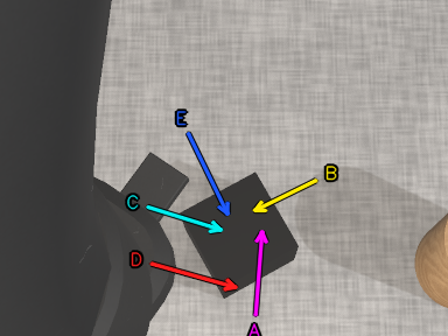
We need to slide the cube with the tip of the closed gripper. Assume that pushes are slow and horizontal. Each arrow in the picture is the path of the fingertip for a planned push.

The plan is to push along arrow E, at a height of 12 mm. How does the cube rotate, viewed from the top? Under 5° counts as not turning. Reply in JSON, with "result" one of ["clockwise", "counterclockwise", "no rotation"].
{"result": "no rotation"}
